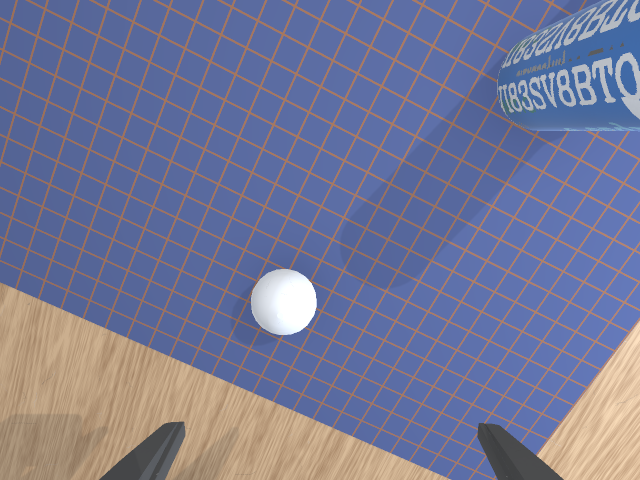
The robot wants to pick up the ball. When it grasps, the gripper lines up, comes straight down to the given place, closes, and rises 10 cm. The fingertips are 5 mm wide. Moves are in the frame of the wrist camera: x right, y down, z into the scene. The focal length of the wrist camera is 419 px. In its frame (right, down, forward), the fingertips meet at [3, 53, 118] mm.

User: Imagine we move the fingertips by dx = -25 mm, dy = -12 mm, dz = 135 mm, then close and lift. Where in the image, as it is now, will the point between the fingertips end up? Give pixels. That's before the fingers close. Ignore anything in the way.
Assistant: [283, 308]

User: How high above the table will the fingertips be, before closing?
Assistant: 21 mm

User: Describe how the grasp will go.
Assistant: It's held firmly, and lifts cleanly.
